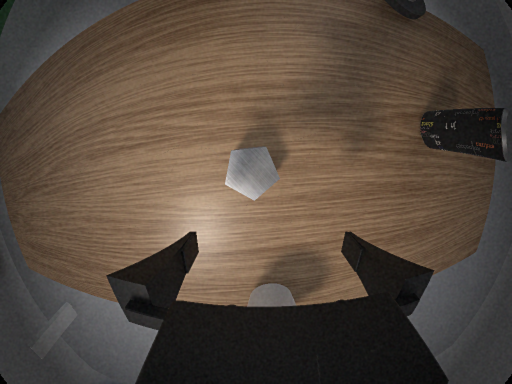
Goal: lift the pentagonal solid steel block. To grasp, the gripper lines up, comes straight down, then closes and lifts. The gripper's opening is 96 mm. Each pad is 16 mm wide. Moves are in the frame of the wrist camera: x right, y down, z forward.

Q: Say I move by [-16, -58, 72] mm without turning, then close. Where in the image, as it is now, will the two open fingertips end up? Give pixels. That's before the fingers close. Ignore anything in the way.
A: [202, 166] and [298, 167]

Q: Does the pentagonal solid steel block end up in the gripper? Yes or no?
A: Yes

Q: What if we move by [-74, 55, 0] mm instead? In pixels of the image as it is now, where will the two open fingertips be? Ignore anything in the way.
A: [122, 296] and [233, 316]

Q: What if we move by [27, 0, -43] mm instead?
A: [230, 269] and [415, 254]
